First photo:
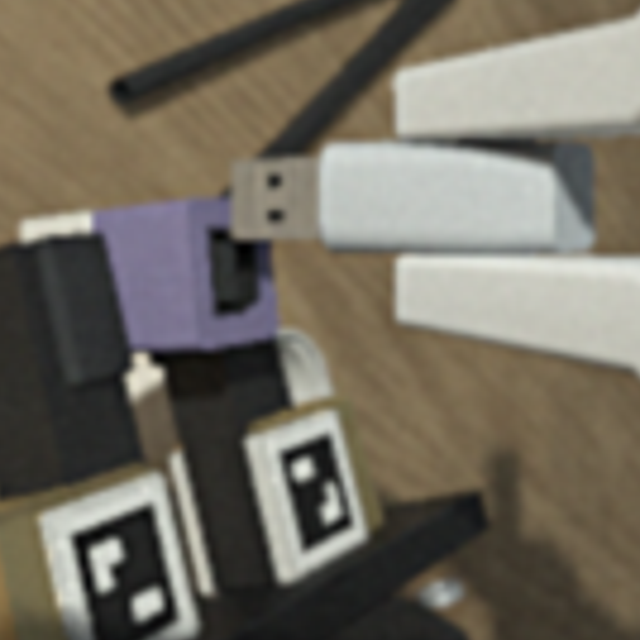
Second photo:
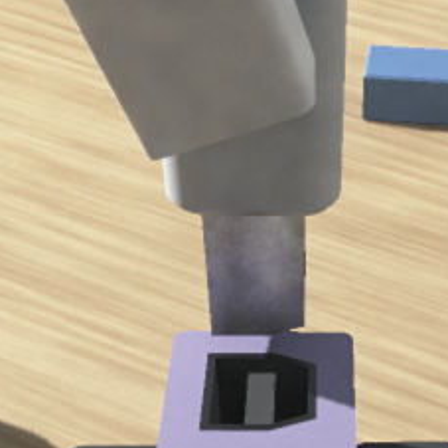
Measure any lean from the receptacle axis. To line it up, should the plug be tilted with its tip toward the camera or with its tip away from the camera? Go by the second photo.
Tilt it 6° with its tip toward the camera.
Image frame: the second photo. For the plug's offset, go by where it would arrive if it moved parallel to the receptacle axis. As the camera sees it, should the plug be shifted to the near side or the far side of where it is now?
the near side
